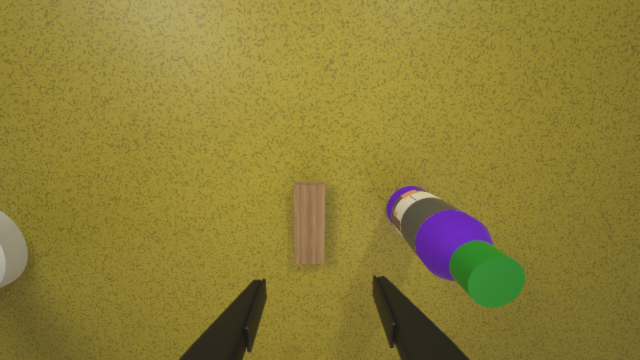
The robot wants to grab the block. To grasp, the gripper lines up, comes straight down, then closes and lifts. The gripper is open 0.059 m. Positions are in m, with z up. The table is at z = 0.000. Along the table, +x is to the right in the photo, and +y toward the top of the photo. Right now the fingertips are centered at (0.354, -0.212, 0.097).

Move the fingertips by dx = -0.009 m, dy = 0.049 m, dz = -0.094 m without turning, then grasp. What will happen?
The fingers miss it, and close on air.

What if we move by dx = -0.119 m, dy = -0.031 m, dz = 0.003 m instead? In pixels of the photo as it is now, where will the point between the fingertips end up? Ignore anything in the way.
(108, 340)

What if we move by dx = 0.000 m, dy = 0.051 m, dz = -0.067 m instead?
(318, 174)

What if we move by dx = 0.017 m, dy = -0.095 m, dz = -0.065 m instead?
(337, 334)

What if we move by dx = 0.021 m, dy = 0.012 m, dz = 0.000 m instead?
(357, 267)
